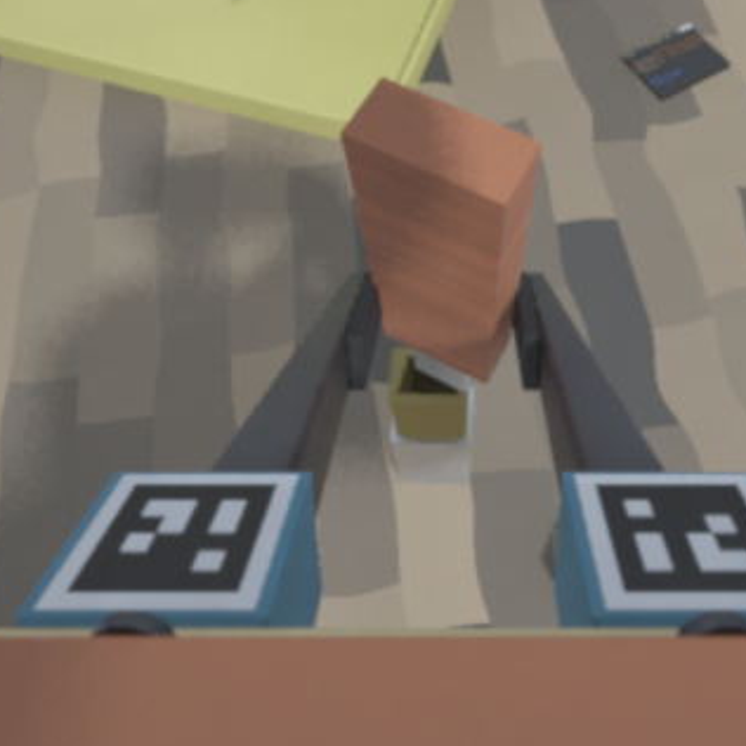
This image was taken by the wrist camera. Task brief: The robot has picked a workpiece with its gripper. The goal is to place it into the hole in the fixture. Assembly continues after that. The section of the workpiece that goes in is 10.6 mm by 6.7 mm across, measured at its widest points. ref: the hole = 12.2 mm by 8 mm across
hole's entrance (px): (429, 374)
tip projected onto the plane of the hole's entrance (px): (448, 380)

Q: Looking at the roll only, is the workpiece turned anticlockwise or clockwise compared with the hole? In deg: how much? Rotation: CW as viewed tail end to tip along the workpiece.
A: clockwise, 26°
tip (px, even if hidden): (448, 368)
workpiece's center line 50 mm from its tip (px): (443, 235)

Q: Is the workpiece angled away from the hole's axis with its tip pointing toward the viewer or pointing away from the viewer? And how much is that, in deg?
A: away, 2°

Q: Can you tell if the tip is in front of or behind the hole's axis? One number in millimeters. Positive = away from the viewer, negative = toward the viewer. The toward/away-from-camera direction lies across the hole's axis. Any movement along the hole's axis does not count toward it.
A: -1.3

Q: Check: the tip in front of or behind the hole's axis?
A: in front

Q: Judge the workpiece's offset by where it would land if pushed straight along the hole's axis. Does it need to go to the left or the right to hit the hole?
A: left

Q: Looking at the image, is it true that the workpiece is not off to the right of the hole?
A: No
